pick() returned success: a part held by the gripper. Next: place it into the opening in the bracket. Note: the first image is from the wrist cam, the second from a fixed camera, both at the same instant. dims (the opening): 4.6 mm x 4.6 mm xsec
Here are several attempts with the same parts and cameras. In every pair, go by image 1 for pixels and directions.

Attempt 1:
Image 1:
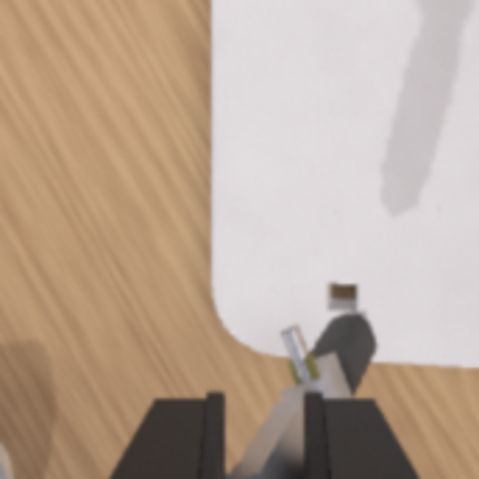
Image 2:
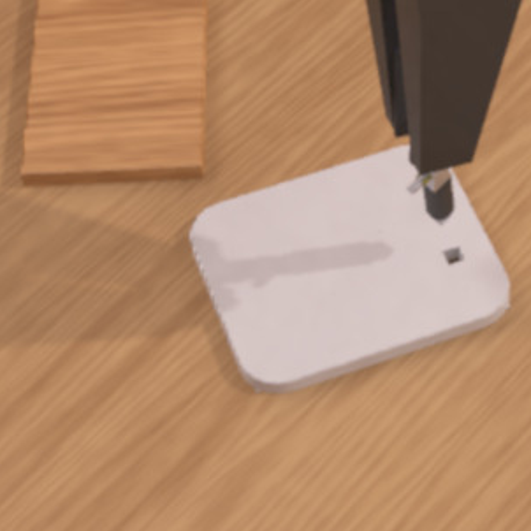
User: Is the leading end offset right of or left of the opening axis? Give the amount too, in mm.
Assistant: right, 3 mm

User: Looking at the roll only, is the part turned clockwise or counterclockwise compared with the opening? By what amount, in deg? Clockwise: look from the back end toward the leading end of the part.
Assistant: counterclockwise, 23.9°

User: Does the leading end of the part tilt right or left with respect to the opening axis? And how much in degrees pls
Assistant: right, 9.5°

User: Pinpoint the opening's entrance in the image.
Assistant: (343, 297)

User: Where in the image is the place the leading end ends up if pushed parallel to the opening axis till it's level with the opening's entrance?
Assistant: (360, 285)

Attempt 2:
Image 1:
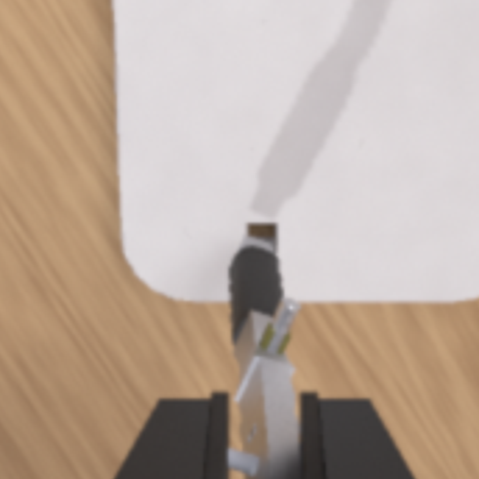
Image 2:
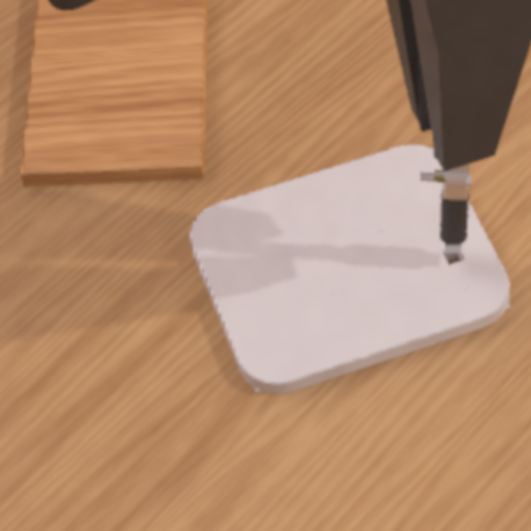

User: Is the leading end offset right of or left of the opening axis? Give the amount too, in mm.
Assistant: left, 1 mm

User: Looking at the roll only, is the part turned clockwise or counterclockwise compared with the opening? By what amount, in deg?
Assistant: clockwise, 22.4°

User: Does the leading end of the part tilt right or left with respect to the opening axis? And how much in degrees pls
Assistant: left, 3.3°

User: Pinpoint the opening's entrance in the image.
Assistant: (261, 238)

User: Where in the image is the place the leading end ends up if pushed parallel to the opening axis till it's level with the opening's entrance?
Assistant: (252, 234)

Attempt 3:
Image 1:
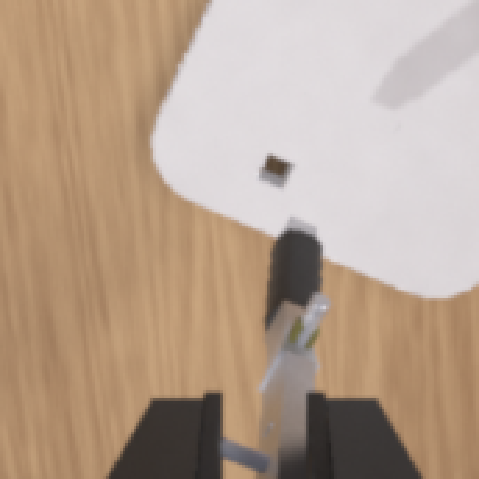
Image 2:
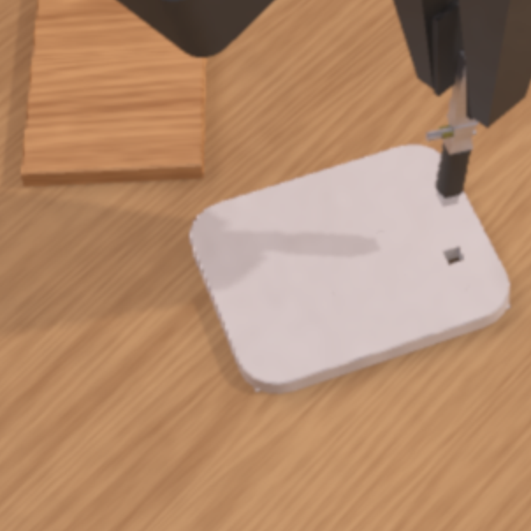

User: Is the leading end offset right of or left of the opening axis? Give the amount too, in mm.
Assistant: right, 3 mm

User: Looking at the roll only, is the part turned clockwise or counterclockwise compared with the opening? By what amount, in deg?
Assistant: clockwise, 0.1°

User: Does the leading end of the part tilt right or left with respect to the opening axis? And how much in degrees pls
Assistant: right, 4.0°

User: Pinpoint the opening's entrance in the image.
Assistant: (275, 171)

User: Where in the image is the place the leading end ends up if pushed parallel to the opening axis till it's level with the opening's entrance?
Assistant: (294, 176)
